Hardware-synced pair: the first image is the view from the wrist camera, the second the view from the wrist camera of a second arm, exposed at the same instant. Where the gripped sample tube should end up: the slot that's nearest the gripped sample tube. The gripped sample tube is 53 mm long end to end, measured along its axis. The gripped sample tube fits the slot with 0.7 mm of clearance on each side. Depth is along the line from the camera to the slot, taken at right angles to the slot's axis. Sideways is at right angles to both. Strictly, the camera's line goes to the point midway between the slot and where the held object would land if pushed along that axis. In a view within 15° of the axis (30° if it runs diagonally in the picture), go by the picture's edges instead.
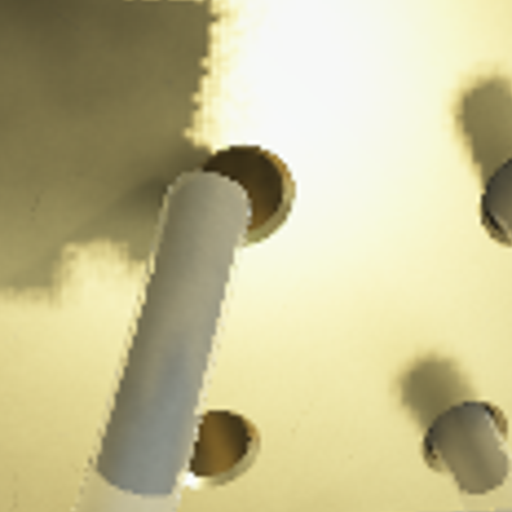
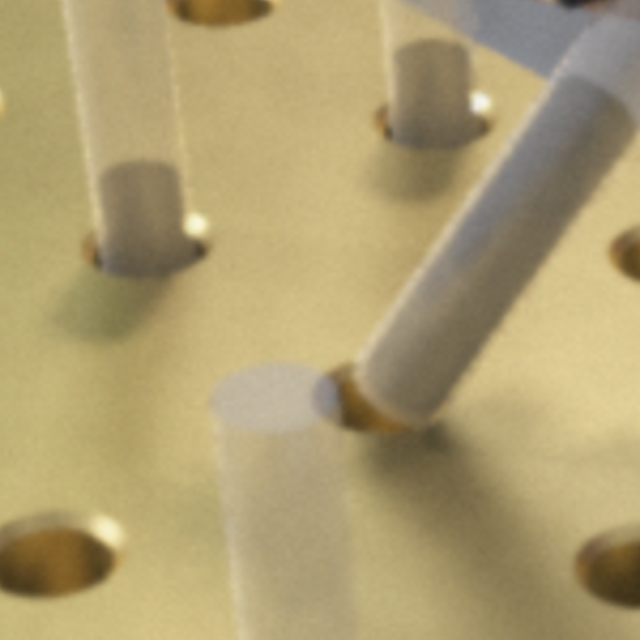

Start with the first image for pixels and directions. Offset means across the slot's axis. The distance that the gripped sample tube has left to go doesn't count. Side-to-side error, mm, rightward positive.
-2.4 mm
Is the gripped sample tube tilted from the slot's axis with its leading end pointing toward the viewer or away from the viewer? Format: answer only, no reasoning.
toward
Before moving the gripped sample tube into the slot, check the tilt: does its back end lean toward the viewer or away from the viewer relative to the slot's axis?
away
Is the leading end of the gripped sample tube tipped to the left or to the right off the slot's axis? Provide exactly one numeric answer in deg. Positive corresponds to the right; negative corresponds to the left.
32
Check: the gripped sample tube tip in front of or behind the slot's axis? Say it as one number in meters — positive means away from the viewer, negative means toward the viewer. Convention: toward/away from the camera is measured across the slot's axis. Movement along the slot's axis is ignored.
-0.0029
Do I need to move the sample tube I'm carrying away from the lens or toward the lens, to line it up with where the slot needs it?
I need to move it away from the lens.
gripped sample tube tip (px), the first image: [210, 196]
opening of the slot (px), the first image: [239, 197]
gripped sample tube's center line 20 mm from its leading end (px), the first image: [163, 376]
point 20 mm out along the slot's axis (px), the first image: [299, 310]
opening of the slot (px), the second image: [382, 394]
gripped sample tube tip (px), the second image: [395, 395]
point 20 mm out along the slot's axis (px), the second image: [363, 169]
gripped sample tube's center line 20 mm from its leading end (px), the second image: [529, 205]
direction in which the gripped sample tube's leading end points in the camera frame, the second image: [-0.57, 0.63, 0.54]
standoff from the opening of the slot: 0.0022 m
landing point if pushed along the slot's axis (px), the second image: [397, 418]
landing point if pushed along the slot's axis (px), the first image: [205, 185]
